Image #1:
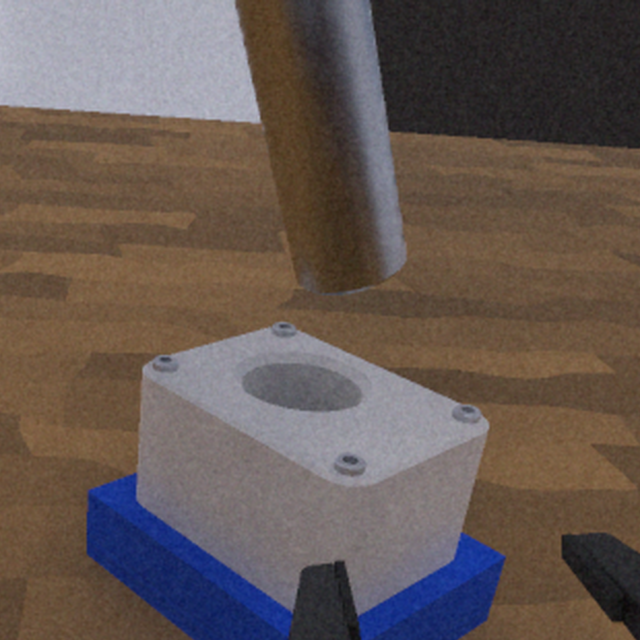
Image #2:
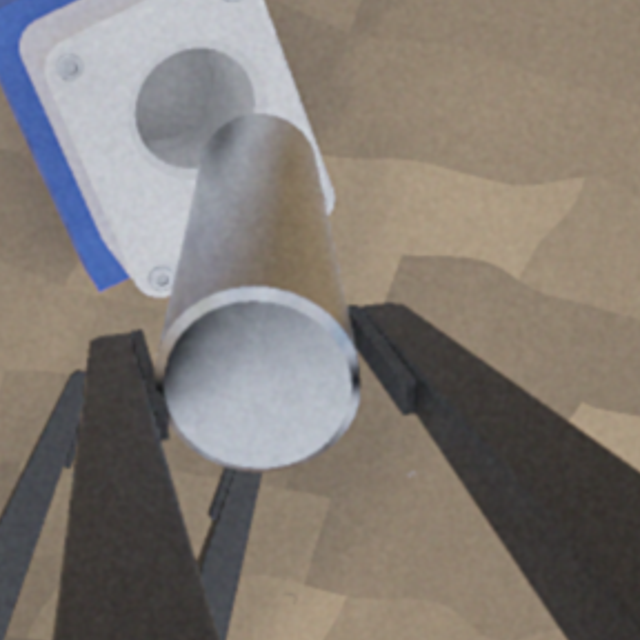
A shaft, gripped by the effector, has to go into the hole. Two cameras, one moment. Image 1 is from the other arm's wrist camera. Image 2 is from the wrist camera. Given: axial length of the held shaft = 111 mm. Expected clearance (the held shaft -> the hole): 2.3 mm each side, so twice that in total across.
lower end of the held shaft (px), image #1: (351, 271)
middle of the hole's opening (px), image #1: (302, 379)
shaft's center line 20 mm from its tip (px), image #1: (333, 174)
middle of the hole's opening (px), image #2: (197, 111)
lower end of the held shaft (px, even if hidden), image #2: (257, 168)
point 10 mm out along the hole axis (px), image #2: (212, 120)
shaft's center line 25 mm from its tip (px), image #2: (257, 198)
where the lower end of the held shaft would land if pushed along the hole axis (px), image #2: (215, 138)
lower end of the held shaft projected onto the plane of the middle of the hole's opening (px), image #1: (331, 390)

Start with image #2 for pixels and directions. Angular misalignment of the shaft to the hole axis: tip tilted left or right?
right

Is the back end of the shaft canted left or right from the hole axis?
left

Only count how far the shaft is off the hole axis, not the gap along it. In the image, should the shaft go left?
Yes

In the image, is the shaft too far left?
No

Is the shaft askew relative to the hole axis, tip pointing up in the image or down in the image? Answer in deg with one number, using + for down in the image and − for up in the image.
1.0

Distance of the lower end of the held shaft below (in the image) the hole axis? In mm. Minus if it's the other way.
6.2

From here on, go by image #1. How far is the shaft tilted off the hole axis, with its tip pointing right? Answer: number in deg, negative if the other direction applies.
18.4

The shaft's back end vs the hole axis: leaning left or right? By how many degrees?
18.4° left
